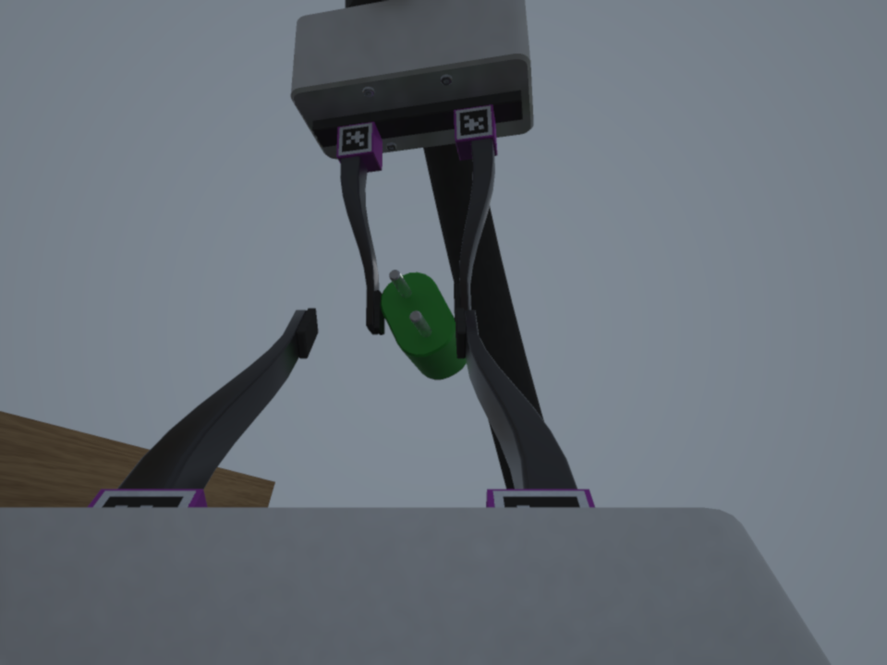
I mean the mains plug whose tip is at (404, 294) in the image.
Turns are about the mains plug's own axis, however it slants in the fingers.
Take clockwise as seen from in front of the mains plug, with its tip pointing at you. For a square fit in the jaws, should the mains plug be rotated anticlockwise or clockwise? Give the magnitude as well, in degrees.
25° clockwise
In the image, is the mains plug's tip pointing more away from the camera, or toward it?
Toward
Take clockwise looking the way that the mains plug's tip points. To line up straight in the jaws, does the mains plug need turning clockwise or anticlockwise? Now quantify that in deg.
25° anticlockwise
